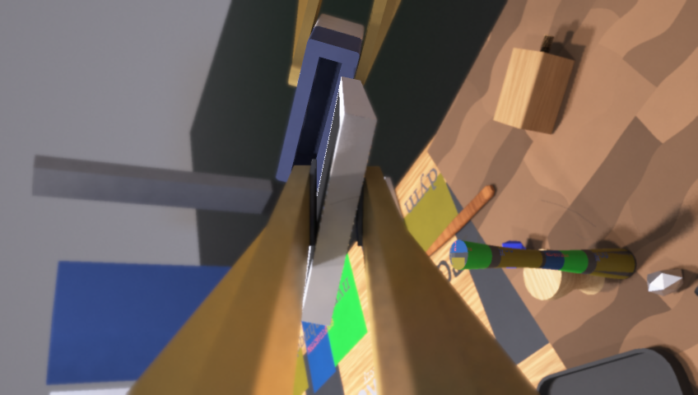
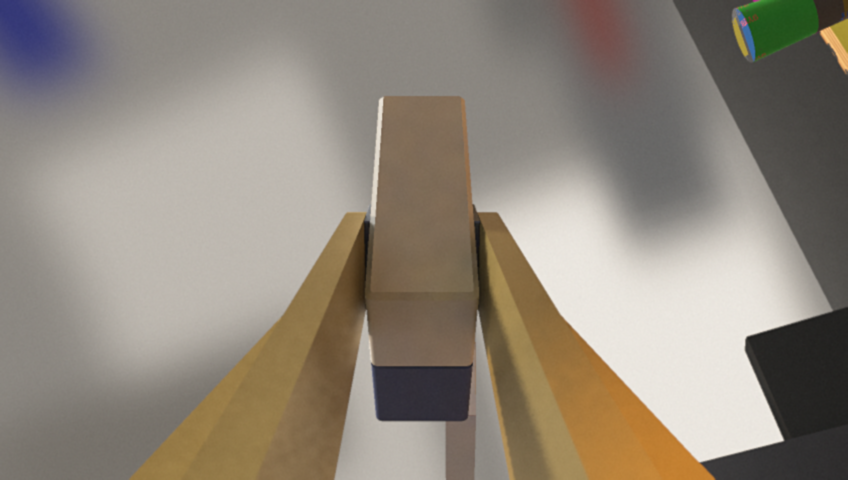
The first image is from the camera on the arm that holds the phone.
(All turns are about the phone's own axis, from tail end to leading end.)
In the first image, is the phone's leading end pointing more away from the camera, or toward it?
away

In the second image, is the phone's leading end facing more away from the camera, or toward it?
toward

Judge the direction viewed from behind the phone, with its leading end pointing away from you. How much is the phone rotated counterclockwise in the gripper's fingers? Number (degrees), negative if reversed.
-11.2
